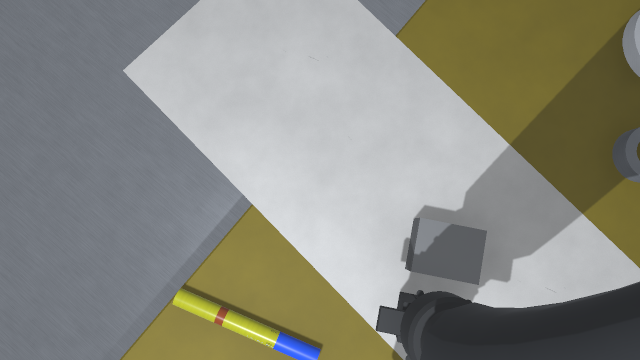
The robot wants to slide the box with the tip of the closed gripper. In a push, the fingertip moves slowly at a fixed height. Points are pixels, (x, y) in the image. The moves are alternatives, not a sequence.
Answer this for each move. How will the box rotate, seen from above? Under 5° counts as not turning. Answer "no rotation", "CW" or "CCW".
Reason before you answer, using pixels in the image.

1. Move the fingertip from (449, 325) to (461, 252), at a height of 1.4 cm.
Center of mass: (444, 250)
Looking along the push, its line passes 1.5 cm right of the center of mass.
Pushing on the right turns it counterclockwise.
Answer: CCW

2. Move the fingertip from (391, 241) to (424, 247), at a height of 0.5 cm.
Center of mass: (444, 250)
Looking along the push, its line passes 0.1 cm right of the center of mass.
That leaves almost no lever to turn it.
Answer: no rotation

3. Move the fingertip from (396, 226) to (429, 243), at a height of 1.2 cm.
Center of mass: (444, 250)
Looking along the push, its line passes 0.1 cm right of the center of mass.
That leaves almost no lever to turn it.
Answer: no rotation

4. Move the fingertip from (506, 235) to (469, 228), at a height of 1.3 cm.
Center of mass: (444, 250)
Looking along the push, its line passes 2.4 cm right of the center of mass.
Pushing on the right turns it counterclockwise.
Answer: CCW

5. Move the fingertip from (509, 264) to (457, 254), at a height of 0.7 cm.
Center of mass: (444, 250)
Looking along the push, its line passes 0.1 cm left of the center of mass.
That leaves almost no lever to turn it.
Answer: no rotation

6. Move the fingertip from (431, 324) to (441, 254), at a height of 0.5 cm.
Center of mass: (444, 250)
The line of the push goes through the center of mass.
That leaves almost no lever to turn it.
Answer: no rotation
